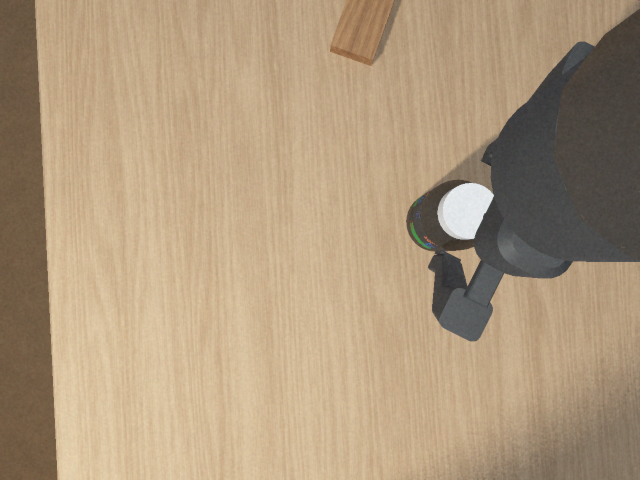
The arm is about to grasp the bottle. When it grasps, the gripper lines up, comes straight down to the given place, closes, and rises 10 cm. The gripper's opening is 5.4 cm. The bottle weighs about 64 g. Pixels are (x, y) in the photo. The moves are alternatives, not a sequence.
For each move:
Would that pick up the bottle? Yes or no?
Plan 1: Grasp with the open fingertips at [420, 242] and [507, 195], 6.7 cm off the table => Yes
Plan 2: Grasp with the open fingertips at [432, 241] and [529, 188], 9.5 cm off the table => No
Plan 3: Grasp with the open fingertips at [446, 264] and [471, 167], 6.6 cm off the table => Yes
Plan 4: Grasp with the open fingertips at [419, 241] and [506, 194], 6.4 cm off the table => Yes
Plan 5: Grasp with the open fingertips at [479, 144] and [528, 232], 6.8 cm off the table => No
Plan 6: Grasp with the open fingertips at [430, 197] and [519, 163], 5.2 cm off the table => No
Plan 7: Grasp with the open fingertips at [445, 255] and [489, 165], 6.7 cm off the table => Yes
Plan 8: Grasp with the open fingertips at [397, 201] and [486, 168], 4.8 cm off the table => No
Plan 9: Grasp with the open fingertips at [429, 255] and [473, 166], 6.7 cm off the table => Yes
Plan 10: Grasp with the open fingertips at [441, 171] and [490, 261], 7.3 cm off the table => Yes
